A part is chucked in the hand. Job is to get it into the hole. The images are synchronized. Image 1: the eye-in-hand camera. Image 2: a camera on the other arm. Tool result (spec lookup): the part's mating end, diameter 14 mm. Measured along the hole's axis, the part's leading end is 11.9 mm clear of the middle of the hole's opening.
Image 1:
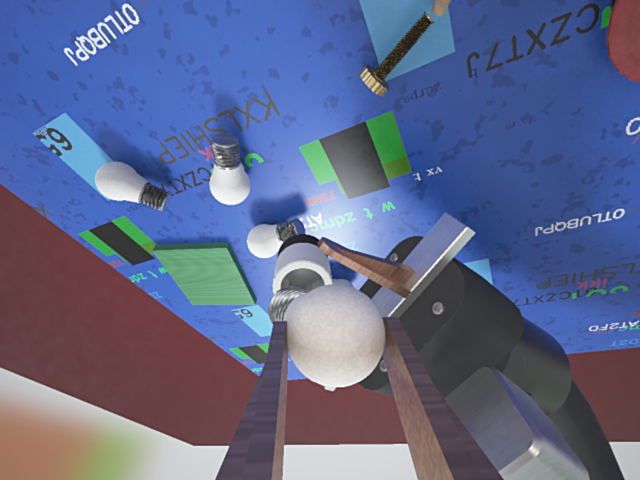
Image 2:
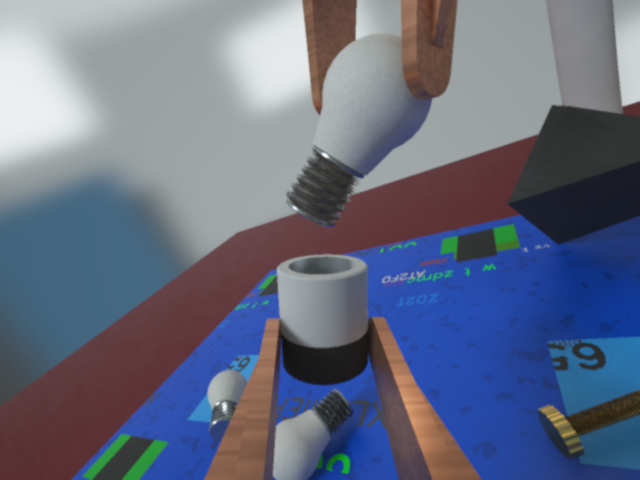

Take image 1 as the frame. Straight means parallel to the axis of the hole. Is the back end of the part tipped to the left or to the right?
right
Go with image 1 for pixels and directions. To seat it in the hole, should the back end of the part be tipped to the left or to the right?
left
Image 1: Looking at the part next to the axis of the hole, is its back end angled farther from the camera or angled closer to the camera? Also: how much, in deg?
23° closer
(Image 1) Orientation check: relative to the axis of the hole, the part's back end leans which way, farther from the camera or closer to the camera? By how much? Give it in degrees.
23° closer
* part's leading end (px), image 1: (288, 307)
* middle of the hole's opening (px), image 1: (302, 287)
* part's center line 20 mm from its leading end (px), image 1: (318, 324)
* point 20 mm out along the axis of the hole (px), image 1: (302, 325)
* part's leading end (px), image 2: (309, 212)
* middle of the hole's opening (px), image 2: (321, 264)
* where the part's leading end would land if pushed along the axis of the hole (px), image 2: (311, 261)
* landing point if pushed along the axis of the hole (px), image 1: (289, 287)
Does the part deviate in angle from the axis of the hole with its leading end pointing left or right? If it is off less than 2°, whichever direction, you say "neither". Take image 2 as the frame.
left
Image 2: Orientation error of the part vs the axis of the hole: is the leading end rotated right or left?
left
